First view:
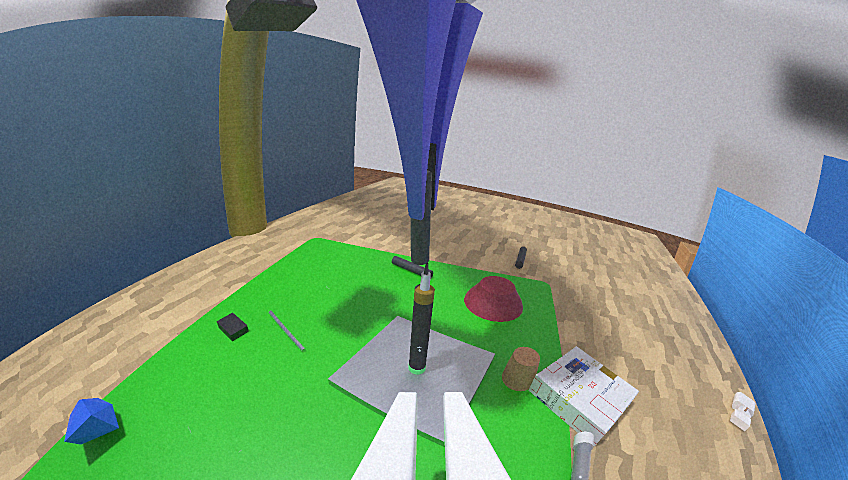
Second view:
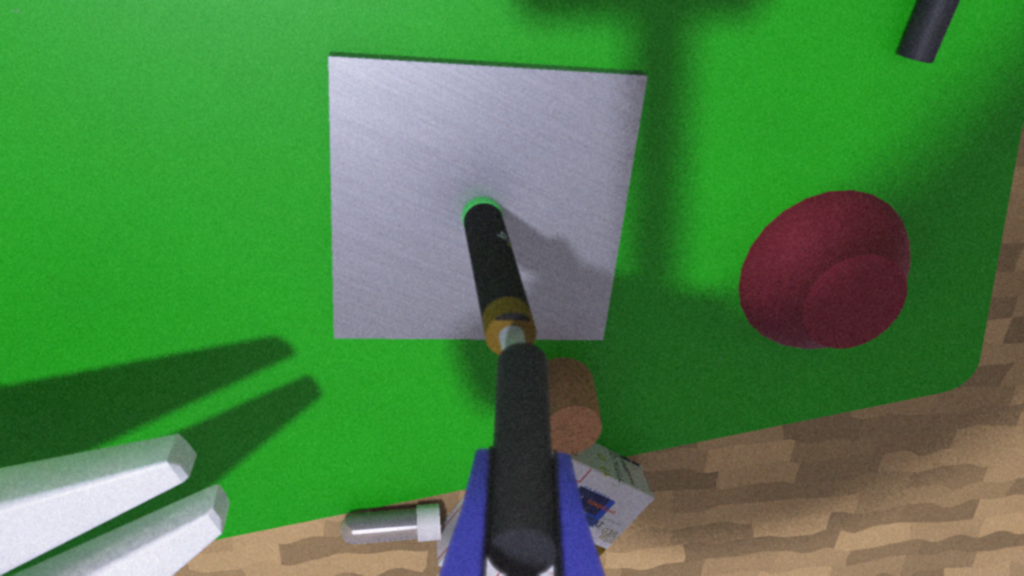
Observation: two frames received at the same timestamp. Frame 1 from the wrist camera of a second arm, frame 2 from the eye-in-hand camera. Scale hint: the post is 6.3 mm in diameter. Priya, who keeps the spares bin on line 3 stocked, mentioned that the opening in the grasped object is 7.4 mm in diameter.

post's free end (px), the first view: [427, 263]
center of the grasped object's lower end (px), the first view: [420, 259]
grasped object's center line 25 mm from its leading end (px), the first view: [420, 224]
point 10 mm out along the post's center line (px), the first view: [428, 248]
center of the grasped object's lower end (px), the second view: [522, 362]
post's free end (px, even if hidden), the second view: [521, 378]
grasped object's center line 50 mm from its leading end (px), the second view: [522, 526]
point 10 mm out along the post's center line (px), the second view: [528, 404]
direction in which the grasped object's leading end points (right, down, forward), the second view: [0.01, -0.48, 0.88]
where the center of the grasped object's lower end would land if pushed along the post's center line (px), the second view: [522, 360]
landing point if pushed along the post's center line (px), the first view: [419, 261]
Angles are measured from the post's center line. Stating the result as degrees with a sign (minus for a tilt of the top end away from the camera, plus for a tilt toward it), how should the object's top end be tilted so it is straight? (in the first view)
-8°
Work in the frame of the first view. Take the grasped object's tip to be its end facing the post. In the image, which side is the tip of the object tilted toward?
Right
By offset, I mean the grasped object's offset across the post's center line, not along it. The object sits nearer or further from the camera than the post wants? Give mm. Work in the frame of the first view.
Further, 2 mm.
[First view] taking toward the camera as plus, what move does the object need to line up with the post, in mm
+2 mm
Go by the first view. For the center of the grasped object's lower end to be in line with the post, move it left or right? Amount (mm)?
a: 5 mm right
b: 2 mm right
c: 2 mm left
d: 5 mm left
a
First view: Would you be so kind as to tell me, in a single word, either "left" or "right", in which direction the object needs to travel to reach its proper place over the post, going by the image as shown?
right
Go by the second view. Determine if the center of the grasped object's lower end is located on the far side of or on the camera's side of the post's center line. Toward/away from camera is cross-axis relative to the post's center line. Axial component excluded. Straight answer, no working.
camera's side
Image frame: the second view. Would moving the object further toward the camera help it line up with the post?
No
